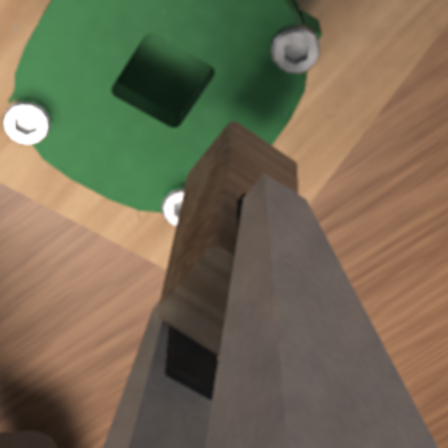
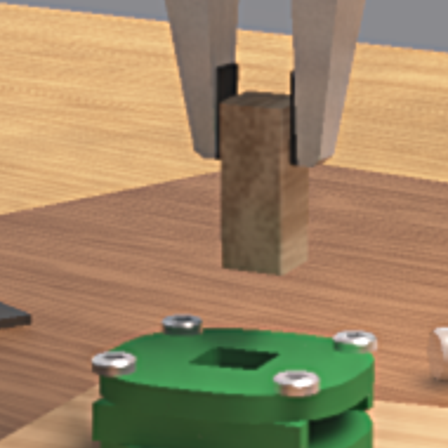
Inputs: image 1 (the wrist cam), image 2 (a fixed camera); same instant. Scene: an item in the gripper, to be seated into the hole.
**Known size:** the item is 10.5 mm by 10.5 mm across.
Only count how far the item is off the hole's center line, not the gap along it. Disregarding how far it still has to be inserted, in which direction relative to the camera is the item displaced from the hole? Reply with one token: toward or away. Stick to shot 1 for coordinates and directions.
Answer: away
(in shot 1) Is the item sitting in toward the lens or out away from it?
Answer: out
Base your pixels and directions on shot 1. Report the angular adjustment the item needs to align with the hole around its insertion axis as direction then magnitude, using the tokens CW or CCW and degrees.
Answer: CCW 3
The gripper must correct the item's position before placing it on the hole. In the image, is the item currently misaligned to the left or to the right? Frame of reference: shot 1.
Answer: To the right
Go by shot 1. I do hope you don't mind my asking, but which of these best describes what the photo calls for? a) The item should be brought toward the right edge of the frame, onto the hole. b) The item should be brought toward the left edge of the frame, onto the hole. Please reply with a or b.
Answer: b
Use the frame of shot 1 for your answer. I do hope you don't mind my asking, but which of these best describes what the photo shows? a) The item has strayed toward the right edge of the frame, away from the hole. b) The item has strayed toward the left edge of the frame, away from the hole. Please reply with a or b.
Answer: a
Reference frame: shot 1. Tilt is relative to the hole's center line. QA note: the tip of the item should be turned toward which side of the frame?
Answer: Left
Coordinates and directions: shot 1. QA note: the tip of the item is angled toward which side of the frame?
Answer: Right
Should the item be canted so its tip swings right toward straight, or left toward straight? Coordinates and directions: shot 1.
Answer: Left
